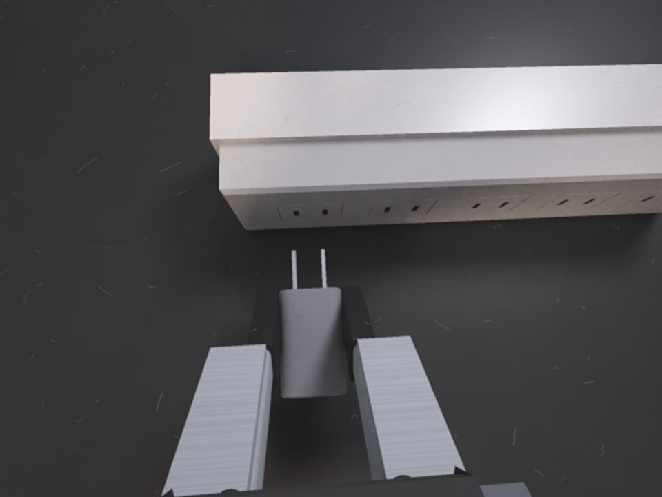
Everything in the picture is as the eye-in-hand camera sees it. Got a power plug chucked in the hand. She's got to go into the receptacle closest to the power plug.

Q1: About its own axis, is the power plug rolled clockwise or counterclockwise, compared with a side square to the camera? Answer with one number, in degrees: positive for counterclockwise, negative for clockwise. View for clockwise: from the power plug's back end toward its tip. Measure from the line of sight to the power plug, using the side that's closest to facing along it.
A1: 0

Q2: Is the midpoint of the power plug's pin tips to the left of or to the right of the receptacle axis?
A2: left

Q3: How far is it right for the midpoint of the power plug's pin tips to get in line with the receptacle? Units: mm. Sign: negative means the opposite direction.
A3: 2

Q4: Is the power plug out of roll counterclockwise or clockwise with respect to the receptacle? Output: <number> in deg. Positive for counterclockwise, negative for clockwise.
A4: -1

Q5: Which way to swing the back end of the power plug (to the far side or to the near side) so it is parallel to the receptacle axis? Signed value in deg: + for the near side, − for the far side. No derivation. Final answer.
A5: 0

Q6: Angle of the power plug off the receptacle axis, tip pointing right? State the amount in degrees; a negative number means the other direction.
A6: 0
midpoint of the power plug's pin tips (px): (308, 250)
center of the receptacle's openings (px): (310, 212)
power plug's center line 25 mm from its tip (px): (310, 307)
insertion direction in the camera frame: [-0.06, -0.97, 0.22]
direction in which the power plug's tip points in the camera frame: [-0.06, -0.97, 0.22]
